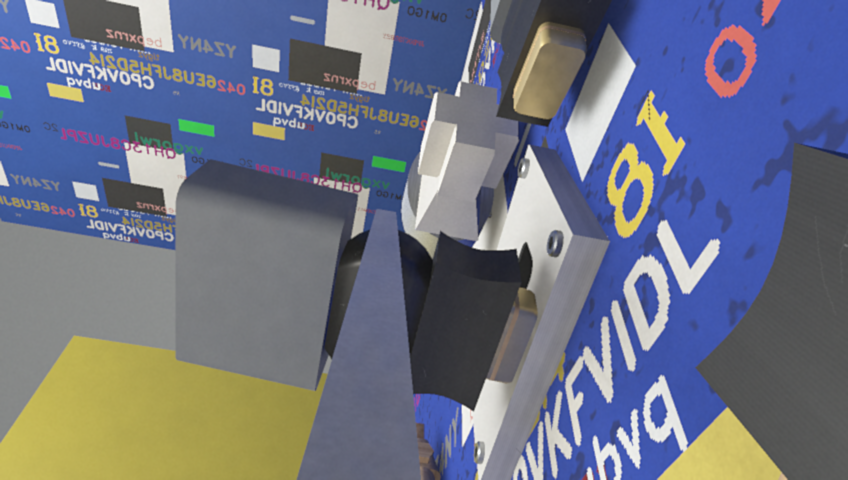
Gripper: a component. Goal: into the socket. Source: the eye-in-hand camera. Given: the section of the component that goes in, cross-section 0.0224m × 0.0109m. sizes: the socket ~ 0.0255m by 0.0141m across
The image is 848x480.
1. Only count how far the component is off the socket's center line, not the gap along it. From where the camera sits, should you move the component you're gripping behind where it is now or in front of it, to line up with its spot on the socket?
Behind

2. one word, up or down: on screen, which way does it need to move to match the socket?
up

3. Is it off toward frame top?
No

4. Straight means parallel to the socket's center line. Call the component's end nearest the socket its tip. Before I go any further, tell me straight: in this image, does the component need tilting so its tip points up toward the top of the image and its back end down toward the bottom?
Yes

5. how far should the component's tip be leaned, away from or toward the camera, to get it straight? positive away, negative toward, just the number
+3°
